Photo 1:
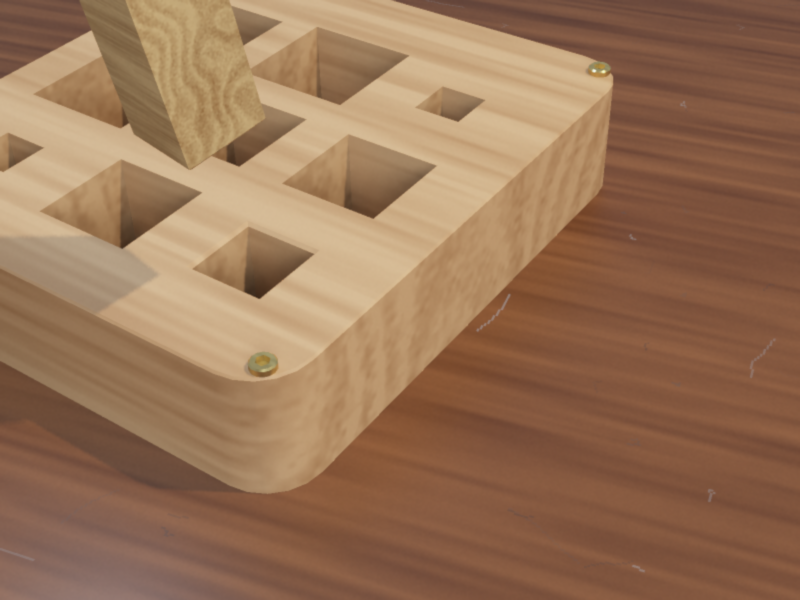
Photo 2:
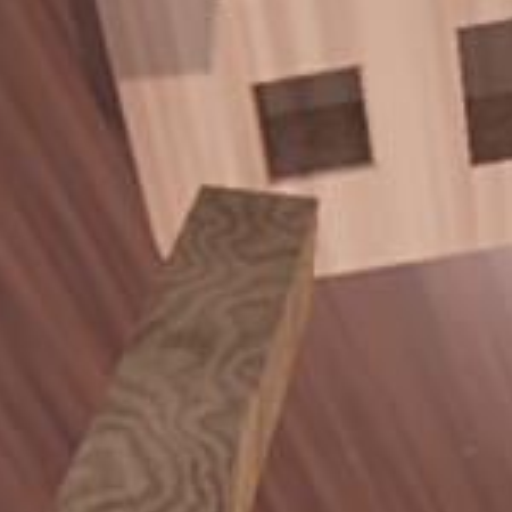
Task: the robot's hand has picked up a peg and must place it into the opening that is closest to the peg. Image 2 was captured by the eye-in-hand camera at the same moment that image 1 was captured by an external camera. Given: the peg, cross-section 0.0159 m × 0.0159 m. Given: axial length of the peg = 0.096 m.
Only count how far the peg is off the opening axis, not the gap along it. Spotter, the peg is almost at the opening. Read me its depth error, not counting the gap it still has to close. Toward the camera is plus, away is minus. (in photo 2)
-1.0 mm
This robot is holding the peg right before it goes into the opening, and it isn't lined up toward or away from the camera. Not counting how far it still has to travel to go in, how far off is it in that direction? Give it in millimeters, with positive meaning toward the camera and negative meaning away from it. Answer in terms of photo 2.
-1.0 mm
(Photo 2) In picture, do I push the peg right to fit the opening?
Yes
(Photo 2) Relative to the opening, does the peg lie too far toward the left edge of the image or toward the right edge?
It lies too far toward the left edge.
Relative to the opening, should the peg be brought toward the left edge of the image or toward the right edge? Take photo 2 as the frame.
It should be brought toward the right edge.
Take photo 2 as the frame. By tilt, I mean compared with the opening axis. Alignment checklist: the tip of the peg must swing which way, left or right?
left
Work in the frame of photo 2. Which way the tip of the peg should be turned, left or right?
It should be turned to the left.
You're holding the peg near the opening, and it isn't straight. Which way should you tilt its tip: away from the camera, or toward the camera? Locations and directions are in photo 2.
toward
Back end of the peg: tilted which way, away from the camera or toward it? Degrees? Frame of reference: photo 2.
Toward the camera, 2°
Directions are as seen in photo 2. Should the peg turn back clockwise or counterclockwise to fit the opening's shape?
counterclockwise
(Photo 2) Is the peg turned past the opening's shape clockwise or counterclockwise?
clockwise
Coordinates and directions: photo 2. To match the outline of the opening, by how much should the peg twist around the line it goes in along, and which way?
Anticlockwise, 13°.
